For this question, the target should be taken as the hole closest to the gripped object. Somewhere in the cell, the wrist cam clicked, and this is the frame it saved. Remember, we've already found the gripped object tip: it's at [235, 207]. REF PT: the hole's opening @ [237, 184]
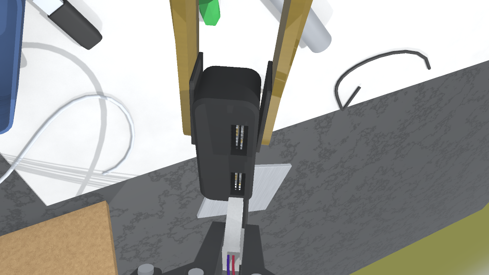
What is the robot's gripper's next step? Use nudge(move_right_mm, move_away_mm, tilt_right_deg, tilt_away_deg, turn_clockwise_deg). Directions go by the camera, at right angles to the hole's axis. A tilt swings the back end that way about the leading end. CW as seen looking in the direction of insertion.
nudge(-0.4, -4.4, -1, -1, 0)
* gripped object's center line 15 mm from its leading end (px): [233, 237]
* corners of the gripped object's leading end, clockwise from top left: [228, 196], [243, 197], [242, 217], [228, 216]
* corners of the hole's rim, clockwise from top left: [230, 172], [245, 173], [244, 195], [230, 194]
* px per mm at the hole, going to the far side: 1.3
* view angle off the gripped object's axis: 58 deg
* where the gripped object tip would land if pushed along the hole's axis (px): [237, 190]
